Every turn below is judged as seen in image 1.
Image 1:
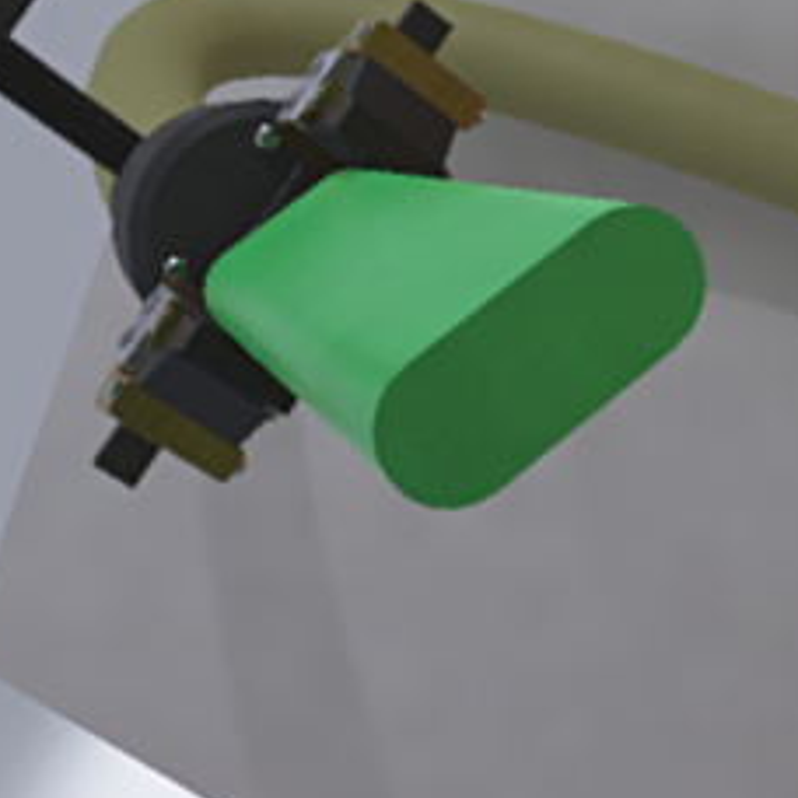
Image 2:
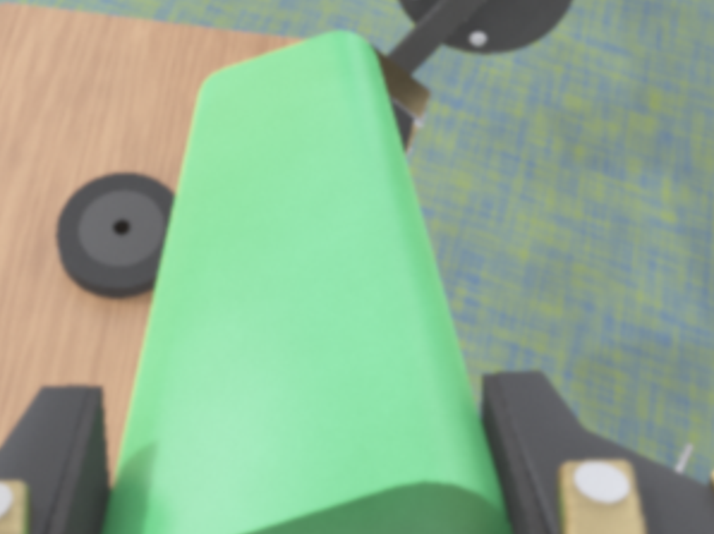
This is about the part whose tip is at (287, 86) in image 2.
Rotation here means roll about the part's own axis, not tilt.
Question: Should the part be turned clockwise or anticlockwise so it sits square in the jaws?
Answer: anticlockwise

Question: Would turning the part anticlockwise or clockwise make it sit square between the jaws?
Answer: anticlockwise
